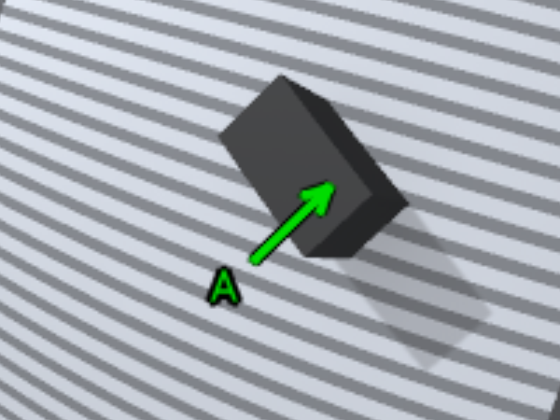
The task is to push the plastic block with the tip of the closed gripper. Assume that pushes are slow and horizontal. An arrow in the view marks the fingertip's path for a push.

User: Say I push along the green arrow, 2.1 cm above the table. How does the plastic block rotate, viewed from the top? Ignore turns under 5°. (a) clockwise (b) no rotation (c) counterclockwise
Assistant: c
